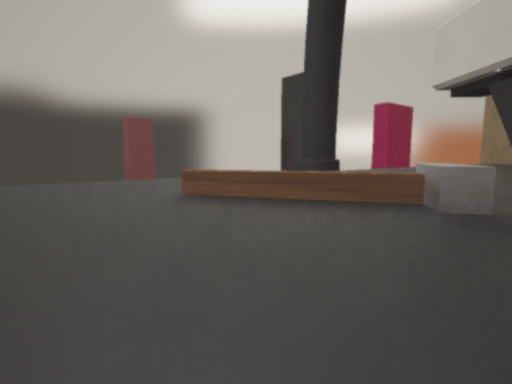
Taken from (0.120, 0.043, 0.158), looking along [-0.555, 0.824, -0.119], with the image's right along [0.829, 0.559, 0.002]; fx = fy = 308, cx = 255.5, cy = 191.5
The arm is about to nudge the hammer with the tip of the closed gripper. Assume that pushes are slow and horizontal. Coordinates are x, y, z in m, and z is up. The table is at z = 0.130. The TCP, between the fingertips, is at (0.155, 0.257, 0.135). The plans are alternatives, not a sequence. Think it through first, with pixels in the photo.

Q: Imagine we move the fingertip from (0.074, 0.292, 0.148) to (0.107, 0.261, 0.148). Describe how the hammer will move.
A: Center of mass: (424, 183)
Path: (390, 168) to (437, 171)
Looking along the push, its line passes 0.010 m left of the center of mass.
Pushing on the left turns it clockwise.
Answer: It slides, and turns clockwise by about 20° (seen from above).

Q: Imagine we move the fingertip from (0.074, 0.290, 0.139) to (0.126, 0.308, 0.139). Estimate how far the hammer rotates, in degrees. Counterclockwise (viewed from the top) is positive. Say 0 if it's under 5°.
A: Center of mass: (424, 183)
Path: (389, 180) to (472, 182)
Looking along the push, its line passes 0.044 m left of the center of mass.
Pushing on the left turns it clockwise.
Answer: -36

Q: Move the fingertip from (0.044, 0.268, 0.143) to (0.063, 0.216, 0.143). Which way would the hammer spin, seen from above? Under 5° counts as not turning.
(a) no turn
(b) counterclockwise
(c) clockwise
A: Center of mass: (424, 183)
Path: (340, 175) to (341, 181)
Looking along the push, its line passes 0.048 m right of the center of mass.
Pushing on the right turns it counterclockwise.
Answer: b
